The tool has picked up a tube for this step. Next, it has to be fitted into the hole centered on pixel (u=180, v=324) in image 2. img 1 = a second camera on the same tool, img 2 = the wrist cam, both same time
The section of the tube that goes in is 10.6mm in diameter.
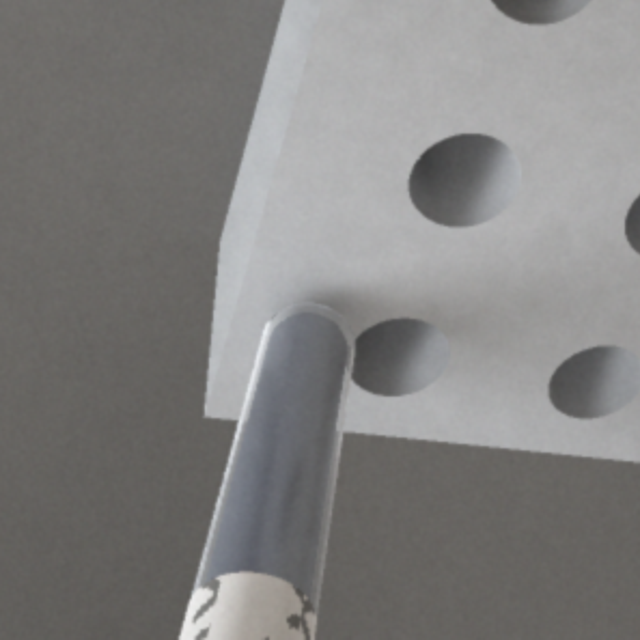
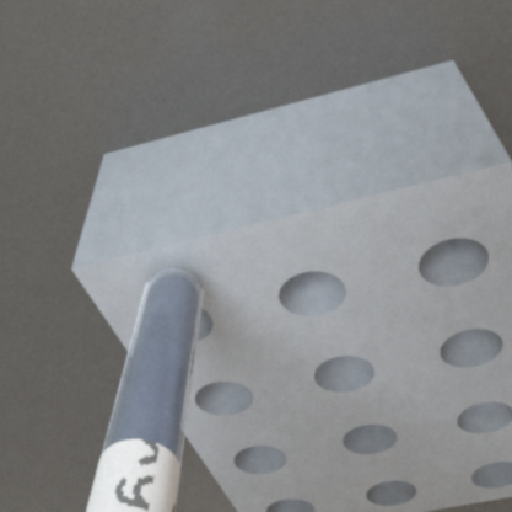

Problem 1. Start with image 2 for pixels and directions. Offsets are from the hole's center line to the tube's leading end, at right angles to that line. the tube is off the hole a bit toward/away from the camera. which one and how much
toward, 12.3 mm
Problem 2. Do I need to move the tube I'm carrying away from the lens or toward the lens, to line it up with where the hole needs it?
I need to move it away from the lens.
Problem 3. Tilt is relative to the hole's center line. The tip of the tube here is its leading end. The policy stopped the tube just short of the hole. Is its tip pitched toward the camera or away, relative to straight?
Its tip is pitched away from the camera.
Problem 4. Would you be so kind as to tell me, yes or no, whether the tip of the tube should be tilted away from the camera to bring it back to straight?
No
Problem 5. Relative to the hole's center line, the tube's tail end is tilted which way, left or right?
left
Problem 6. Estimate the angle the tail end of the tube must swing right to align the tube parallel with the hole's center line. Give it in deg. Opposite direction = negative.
4
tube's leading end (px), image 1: [310, 336]
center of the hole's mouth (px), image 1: [398, 358]
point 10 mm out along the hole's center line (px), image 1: [407, 425]
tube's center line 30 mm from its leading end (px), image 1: [260, 576]
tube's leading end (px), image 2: [174, 289]
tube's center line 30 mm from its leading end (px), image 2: [144, 442]
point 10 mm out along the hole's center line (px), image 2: [175, 371]
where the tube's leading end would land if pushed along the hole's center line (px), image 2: [175, 280]
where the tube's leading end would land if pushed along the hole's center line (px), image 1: [309, 323]
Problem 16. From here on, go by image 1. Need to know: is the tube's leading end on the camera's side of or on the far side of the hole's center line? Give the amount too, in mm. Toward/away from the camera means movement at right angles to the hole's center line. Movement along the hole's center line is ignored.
camera's side, 7.3 mm
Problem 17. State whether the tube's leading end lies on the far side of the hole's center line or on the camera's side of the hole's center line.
camera's side
